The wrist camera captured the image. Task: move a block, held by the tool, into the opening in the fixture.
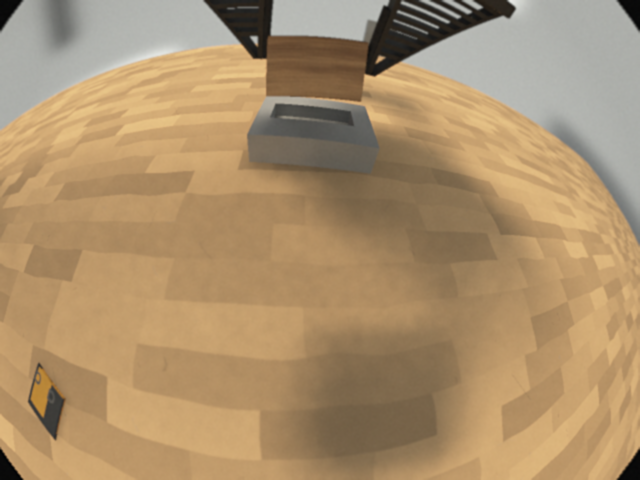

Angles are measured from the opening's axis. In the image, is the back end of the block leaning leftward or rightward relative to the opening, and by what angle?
Leftward, 3°

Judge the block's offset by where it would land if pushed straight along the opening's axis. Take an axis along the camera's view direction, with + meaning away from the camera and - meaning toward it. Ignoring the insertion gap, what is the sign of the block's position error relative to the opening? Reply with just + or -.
-

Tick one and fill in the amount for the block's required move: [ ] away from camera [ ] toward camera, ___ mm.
Away from camera, 8.1 mm

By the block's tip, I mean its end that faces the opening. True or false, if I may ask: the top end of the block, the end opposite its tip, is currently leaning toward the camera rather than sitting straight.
False

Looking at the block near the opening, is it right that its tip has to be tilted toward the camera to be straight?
No
